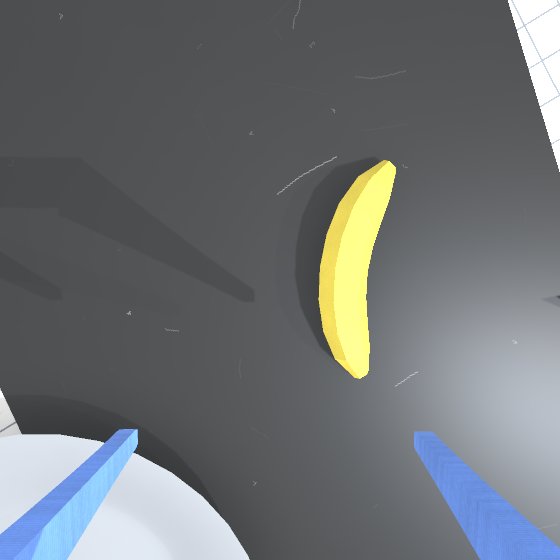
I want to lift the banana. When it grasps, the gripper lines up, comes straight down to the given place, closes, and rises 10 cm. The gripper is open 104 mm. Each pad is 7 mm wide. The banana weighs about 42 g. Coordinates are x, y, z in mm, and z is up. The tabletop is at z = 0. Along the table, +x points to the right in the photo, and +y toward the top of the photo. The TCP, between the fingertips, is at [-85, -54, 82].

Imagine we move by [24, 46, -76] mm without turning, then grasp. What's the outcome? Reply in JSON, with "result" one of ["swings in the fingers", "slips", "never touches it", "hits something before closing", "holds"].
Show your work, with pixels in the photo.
Open fingertips: [228, 289] and [408, 291]
Their height above the table: 7 mm
Way in: clear.
The fingers overlap it by 17 mm from their tips.
Width at the pads: 27 mm
Once gripped, the pads press on it about 5° from head-on.
Weight: about 42 g
Center of mass: [351, 270], 13 mm horizontally from the middle of where it's gripped
The pads can hold that.
Answer: {"result": "holds"}

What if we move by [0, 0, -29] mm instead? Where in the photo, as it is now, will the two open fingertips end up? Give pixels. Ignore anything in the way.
[163, 402] and [389, 404]

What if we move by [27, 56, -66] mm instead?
[231, 274] and [420, 276]

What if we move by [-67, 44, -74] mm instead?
[68, 293] and [250, 295]
